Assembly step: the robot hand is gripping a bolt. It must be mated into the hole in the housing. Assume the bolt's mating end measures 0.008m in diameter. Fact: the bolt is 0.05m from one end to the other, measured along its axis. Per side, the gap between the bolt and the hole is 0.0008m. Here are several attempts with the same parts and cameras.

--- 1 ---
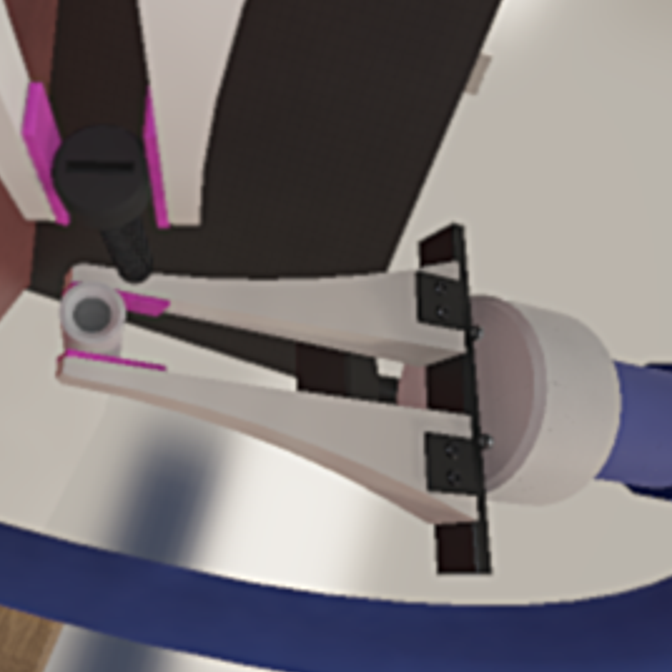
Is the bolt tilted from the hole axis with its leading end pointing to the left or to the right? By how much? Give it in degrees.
Right, 9°

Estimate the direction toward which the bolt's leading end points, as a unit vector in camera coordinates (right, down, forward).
[0.04, 0.24, 0.97]

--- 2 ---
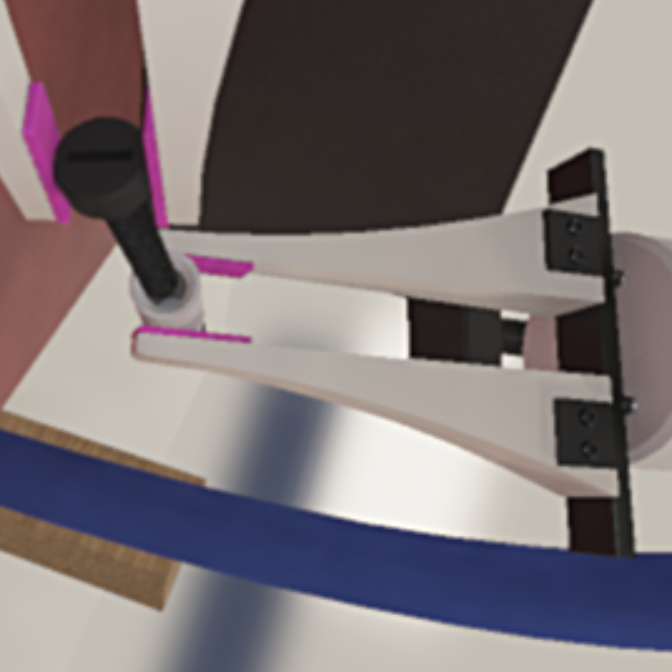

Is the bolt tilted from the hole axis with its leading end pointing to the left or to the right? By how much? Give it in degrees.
Right, 4°

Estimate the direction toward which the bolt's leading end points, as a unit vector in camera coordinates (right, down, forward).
[0.15, 0.34, 0.93]

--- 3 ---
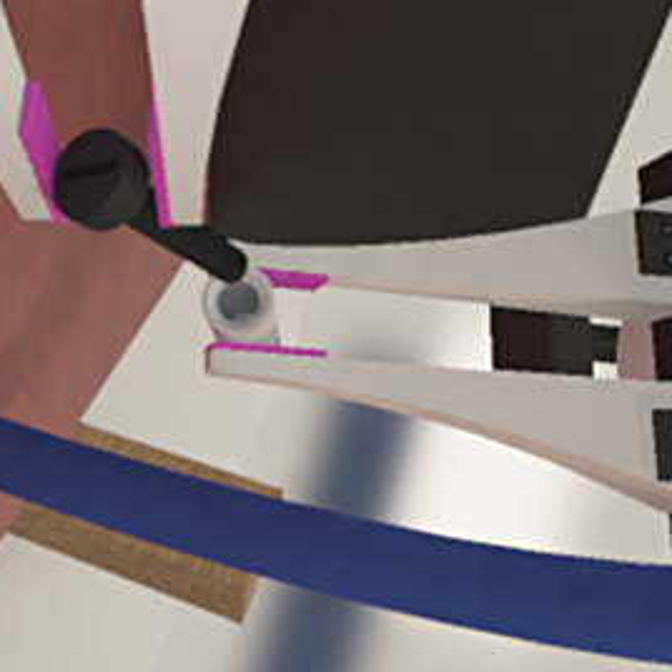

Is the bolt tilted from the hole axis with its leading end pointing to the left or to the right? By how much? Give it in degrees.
Right, 20°

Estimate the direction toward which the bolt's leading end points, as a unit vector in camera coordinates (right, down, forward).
[0.48, 0.23, 0.84]
